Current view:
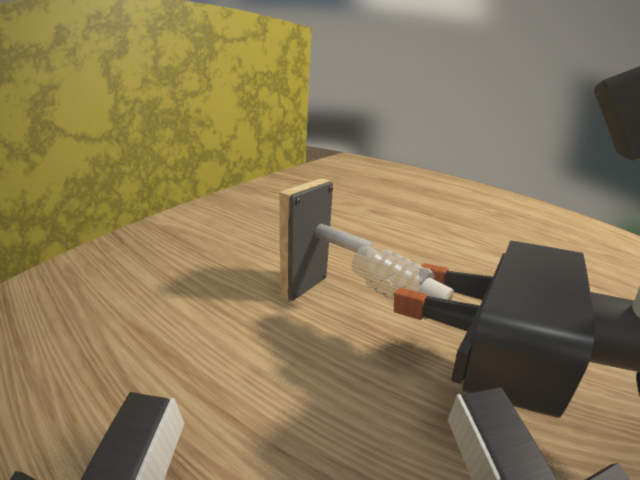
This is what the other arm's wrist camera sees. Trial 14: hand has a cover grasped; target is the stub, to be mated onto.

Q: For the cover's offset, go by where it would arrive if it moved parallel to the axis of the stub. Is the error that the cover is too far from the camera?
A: No
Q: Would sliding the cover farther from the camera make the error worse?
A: No
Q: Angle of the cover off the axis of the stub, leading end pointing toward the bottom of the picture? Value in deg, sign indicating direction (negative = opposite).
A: -5
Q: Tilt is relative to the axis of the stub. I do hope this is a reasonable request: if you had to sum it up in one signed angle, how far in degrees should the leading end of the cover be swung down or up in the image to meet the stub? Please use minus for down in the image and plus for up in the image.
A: -5°
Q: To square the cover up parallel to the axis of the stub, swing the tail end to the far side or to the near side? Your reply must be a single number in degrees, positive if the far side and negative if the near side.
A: 8
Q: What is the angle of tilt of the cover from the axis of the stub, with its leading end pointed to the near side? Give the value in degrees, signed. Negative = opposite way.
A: -8
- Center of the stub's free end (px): (371, 250)
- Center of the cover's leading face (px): (361, 259)
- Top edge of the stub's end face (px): (373, 242)
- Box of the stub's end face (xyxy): [367, 242, 374, 257]
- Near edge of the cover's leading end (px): (353, 256)
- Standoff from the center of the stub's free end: 0.0025 m
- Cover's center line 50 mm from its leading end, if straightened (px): (419, 282)
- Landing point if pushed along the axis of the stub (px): (358, 258)
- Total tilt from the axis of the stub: 9°
